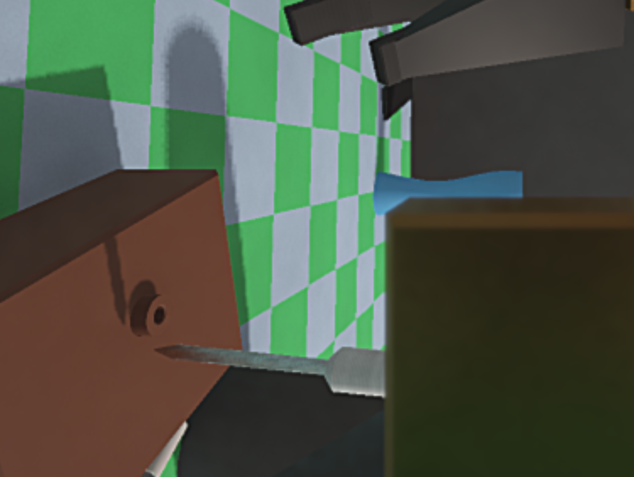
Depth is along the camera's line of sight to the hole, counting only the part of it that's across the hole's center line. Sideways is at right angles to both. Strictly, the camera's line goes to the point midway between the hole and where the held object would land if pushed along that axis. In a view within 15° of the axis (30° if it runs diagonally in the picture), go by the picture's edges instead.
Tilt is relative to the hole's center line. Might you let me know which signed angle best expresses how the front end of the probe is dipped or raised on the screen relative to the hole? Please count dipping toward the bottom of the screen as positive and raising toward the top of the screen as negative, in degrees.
-5°
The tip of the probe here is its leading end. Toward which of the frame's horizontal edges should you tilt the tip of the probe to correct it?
Toward the bottom edge
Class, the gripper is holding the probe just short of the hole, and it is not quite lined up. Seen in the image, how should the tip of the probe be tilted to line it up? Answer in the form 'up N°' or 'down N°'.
down 5°
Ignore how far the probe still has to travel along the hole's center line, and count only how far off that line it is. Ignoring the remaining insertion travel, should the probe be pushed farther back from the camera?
Yes.
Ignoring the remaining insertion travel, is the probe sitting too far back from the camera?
No.
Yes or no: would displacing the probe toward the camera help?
No
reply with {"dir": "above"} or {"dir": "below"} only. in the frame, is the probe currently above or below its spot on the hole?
{"dir": "below"}
